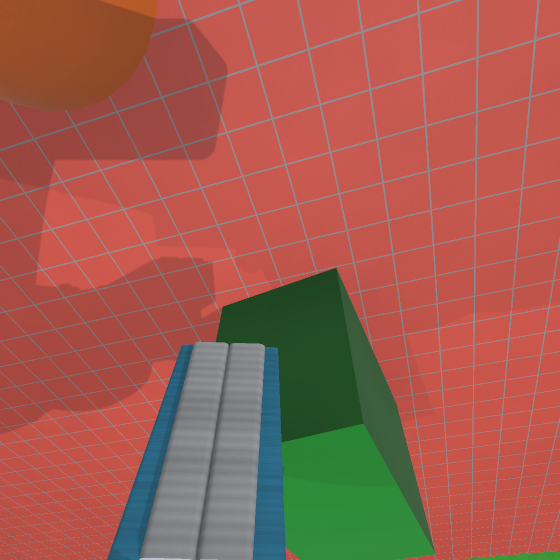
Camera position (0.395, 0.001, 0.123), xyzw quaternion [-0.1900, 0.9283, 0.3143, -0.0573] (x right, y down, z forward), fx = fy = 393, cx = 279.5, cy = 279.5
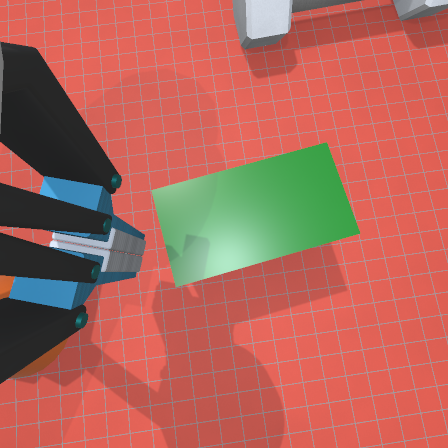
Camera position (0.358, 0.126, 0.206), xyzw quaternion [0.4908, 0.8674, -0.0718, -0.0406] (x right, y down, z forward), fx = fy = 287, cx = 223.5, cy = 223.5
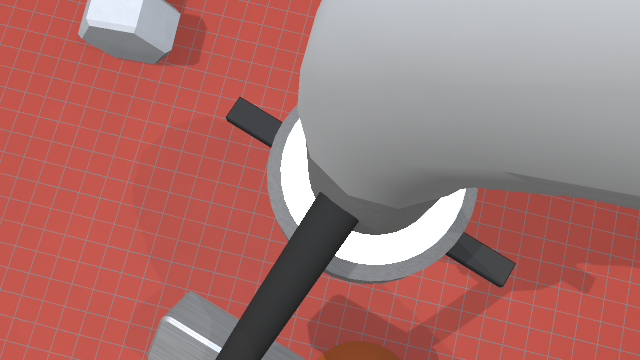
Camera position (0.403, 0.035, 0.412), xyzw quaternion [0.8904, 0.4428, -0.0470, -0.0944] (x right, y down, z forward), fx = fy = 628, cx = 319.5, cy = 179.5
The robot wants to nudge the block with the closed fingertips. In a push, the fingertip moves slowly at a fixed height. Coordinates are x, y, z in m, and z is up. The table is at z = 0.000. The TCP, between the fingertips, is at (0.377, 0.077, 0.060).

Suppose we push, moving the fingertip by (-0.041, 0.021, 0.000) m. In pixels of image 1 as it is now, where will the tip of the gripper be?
(339, 451)

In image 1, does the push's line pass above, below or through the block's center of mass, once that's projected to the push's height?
Above it

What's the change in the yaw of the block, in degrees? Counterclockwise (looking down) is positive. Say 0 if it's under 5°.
-17

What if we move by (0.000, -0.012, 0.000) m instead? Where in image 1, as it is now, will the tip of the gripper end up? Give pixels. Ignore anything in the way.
(248, 340)

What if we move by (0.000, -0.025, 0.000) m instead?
(268, 303)

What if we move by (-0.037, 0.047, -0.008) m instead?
(291, 461)

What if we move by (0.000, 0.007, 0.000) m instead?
(222, 389)

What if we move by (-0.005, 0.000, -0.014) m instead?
(254, 336)

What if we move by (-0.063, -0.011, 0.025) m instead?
(510, 510)

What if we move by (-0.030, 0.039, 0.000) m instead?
(281, 471)
